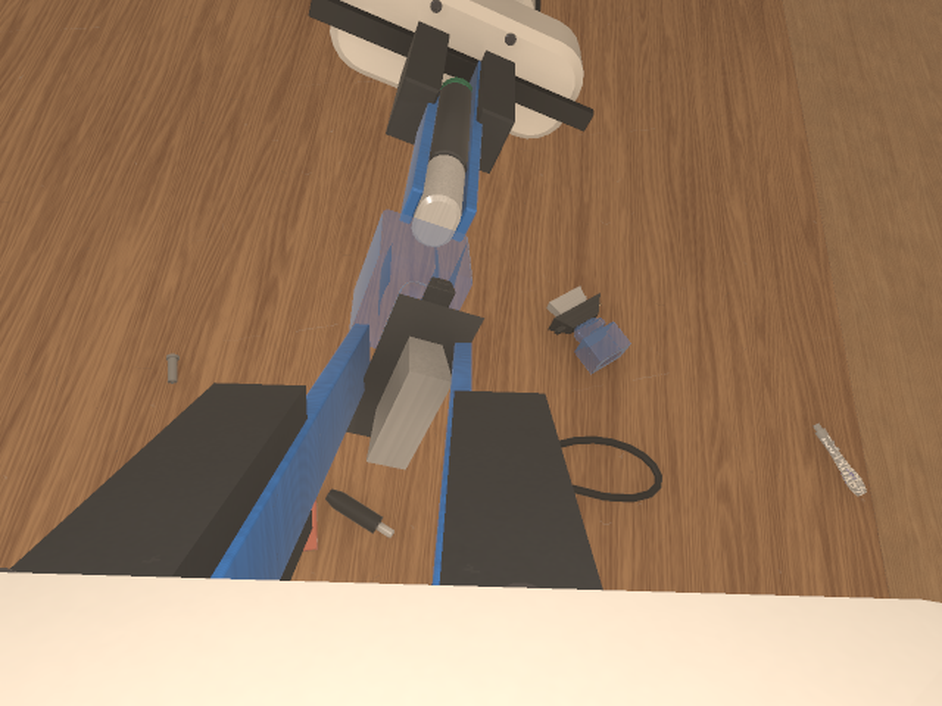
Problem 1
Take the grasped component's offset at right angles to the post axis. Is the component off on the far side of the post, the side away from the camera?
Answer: No
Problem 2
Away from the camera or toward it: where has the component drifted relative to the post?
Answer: Toward it
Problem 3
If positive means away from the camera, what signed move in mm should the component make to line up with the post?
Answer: +2.9 mm
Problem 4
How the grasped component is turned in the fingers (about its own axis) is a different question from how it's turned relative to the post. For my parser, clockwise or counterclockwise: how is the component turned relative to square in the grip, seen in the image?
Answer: clockwise
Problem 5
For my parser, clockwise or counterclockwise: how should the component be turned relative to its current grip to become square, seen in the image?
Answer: counterclockwise
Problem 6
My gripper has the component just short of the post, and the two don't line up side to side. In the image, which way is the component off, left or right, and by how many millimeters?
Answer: Left, 5.6 mm
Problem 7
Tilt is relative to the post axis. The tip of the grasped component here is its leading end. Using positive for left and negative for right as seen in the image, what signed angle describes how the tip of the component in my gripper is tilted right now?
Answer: 6°
